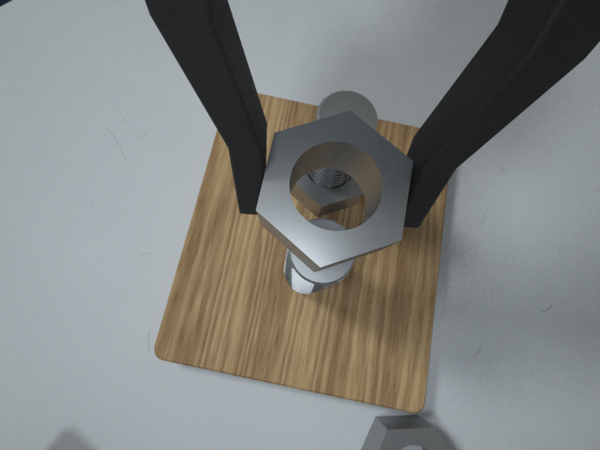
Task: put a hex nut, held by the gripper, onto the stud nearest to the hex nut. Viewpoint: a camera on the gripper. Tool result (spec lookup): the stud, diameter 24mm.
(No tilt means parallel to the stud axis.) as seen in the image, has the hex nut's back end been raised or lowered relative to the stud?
it's been lowered.

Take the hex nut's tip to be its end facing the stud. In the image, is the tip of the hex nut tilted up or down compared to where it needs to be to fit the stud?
up

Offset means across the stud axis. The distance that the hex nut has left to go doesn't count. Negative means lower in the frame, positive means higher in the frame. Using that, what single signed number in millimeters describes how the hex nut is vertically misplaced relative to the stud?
+13.4 mm

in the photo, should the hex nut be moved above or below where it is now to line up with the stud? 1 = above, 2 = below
2

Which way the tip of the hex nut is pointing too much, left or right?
It points too much to the right.

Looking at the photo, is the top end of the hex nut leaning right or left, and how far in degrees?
Left, 2°

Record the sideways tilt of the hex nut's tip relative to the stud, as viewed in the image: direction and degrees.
Right, 2°
